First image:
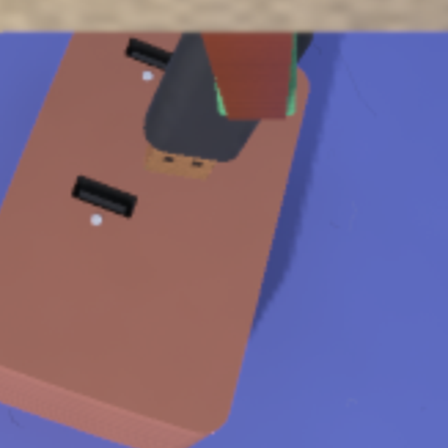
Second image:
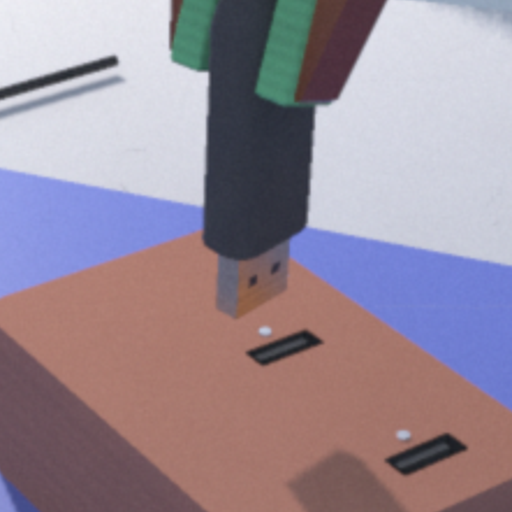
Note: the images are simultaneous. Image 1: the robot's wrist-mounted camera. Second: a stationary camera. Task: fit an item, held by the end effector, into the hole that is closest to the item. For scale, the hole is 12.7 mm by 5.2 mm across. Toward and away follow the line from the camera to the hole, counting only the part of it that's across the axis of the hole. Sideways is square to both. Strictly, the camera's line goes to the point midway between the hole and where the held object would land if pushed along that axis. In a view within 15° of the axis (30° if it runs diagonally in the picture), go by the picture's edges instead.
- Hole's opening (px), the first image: (104, 196)
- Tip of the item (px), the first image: (175, 165)
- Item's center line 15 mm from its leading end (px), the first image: (197, 125)
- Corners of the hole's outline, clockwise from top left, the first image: (78, 174), (138, 196), (130, 219), (70, 196)
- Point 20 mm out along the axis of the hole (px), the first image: (123, 153)
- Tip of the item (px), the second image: (251, 299)
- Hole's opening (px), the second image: (284, 347)
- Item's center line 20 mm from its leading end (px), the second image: (257, 187)
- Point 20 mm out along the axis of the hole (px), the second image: (287, 239)
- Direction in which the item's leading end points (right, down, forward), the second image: [-0.03, 0.85, 0.52]
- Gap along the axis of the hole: 14.6 mm
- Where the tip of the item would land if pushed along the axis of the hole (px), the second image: (249, 379)
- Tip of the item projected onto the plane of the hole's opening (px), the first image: (158, 195)
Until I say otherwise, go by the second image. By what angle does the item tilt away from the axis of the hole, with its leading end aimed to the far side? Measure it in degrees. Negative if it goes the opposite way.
+2
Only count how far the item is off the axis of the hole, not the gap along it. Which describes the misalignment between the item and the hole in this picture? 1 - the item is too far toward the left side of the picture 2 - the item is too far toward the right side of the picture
1
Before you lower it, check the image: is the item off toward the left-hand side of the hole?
Yes
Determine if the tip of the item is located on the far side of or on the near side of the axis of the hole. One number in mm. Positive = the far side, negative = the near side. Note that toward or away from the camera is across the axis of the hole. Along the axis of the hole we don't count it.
-9.6
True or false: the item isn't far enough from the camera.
True
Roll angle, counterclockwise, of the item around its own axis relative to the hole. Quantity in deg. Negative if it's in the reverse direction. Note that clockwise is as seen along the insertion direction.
+13
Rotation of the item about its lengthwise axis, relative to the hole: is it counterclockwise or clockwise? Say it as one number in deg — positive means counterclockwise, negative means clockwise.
+13
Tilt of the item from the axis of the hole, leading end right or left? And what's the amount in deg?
2° left
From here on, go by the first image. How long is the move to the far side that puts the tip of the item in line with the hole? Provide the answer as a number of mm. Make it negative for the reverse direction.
-5.6
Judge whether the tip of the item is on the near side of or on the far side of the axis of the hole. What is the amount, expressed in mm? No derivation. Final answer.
5.6 mm to the far side
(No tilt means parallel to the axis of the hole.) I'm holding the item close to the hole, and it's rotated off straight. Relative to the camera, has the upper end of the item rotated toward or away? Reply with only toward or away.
away
